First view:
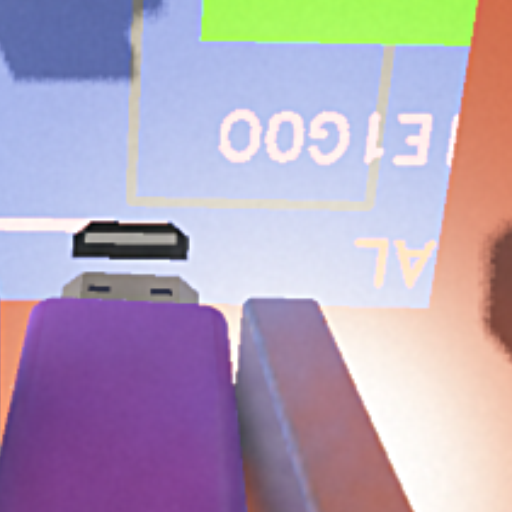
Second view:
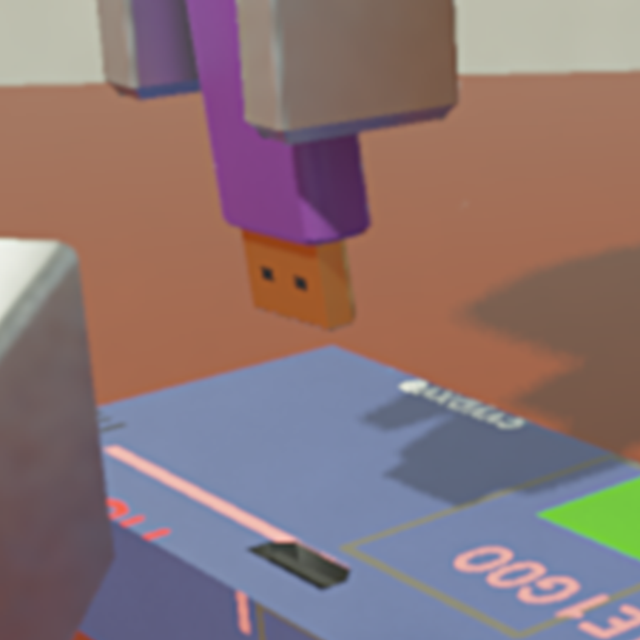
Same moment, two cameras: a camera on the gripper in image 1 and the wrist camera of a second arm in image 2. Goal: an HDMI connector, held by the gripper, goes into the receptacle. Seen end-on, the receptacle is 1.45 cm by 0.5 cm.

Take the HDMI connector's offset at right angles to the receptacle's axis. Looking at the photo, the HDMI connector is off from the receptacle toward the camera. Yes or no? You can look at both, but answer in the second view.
No
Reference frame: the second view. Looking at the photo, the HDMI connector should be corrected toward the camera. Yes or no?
Yes
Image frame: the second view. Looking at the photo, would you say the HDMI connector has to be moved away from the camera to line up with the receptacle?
No
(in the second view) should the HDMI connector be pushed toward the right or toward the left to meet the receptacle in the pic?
toward the left
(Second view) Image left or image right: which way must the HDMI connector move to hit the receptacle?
Image left
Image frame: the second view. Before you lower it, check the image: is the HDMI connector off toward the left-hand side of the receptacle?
No
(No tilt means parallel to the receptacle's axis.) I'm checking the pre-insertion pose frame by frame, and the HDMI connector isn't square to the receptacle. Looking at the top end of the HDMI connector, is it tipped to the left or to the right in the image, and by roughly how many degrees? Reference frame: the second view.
To the left, about 4°
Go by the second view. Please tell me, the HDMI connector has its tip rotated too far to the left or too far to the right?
Too far to the right.
